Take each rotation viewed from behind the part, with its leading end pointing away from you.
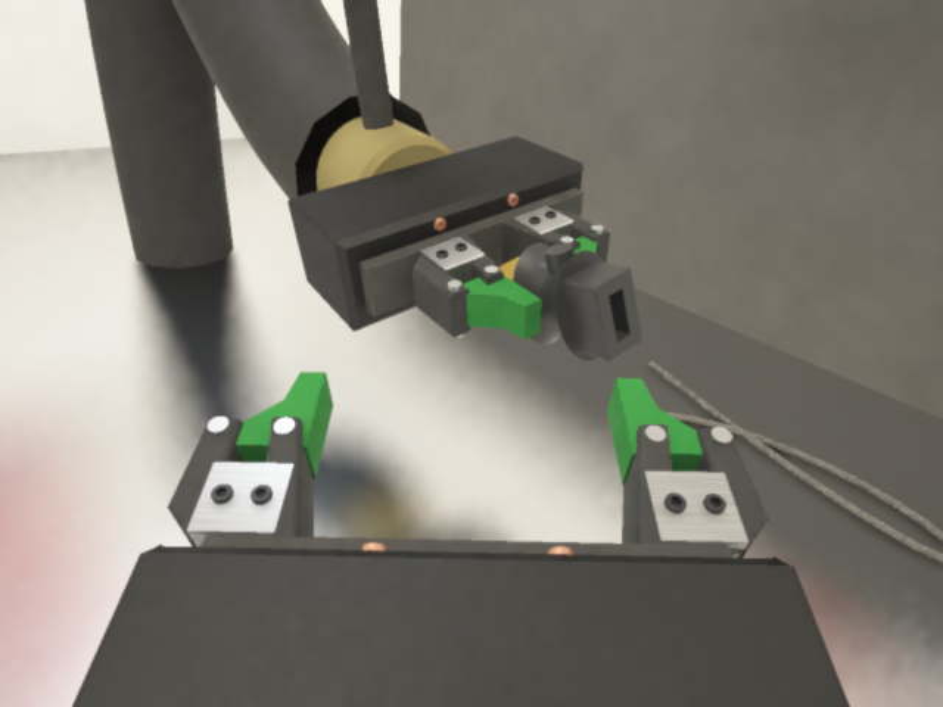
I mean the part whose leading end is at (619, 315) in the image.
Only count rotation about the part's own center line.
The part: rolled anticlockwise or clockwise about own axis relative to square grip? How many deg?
clockwise, 5.2 degrees

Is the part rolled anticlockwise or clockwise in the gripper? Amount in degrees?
clockwise, 5.2 degrees
